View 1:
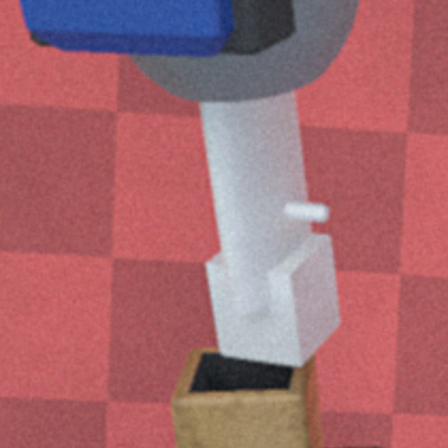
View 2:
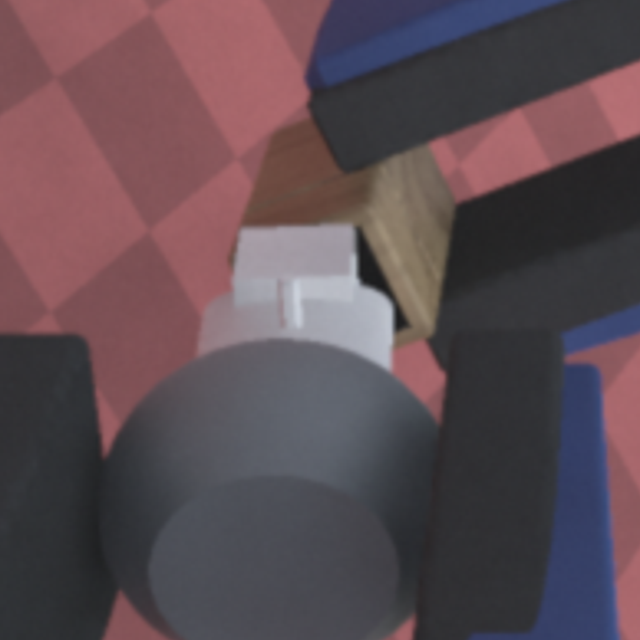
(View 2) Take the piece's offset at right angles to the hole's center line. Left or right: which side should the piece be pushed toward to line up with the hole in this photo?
right
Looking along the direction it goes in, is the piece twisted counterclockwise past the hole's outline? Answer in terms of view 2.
No.
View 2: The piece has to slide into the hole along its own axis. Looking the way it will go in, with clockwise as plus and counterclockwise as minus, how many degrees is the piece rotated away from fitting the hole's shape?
+22°
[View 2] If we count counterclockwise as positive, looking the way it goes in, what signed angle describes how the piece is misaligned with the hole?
-22°
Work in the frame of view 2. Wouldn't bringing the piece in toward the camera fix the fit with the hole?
No
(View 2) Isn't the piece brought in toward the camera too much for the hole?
Yes
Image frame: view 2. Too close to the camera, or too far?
Too close.
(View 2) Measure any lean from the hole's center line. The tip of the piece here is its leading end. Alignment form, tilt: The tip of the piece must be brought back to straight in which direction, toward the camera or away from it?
The tip must be brought back 2° toward the camera.
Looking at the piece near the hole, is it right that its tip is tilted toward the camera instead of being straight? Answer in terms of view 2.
No
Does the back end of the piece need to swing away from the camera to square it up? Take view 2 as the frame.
Yes
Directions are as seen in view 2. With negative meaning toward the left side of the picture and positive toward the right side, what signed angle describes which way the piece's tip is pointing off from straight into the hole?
-5°
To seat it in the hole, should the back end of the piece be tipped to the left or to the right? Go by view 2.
left
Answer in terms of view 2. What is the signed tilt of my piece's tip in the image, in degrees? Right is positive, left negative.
-5°
